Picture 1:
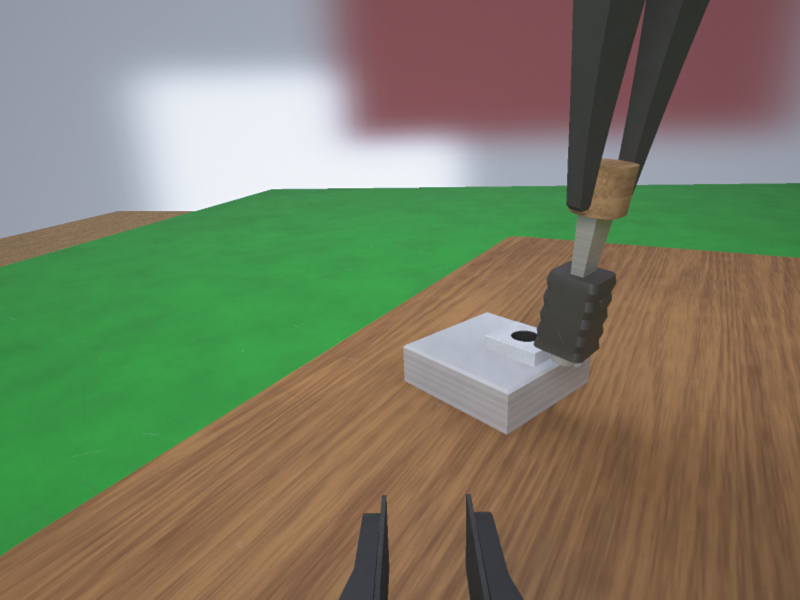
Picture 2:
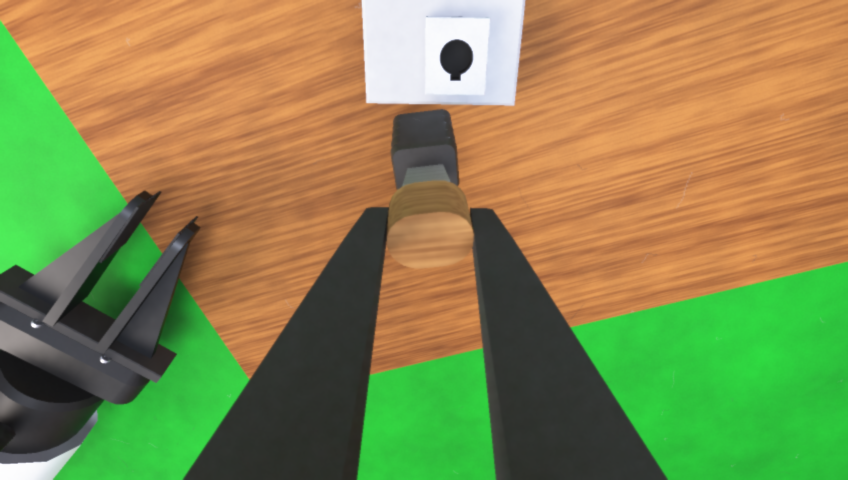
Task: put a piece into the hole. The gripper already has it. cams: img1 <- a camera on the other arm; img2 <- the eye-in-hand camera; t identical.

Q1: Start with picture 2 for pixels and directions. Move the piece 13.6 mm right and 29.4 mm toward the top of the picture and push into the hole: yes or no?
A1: No. Swing the piece's tail end 2 deg left and 7 deg toward the top of the picture, pivoting on its tip. Turn it 7 deg clockwise, as seen from its tail end. Then make that move, and slide it straight in.
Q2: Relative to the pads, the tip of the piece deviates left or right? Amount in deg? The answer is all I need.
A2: left, 2 deg
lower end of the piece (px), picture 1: [563, 360]
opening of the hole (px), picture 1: [525, 336]
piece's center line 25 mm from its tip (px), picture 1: [575, 307]
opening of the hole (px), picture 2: [456, 57]
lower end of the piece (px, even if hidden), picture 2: [423, 130]
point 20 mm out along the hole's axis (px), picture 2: [459, 63]
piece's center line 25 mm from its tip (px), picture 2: [424, 154]
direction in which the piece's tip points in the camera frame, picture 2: [-0.03, -0.58, 0.81]
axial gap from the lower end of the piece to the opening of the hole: 1.9 mm
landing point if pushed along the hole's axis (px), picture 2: [423, 128]
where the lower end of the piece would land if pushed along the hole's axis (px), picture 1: [562, 364]
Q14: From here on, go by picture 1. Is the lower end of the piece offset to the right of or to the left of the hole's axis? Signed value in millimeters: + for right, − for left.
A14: 17.5
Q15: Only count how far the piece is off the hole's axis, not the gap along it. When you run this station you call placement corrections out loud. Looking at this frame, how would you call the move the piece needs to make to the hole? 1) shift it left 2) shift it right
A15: 1
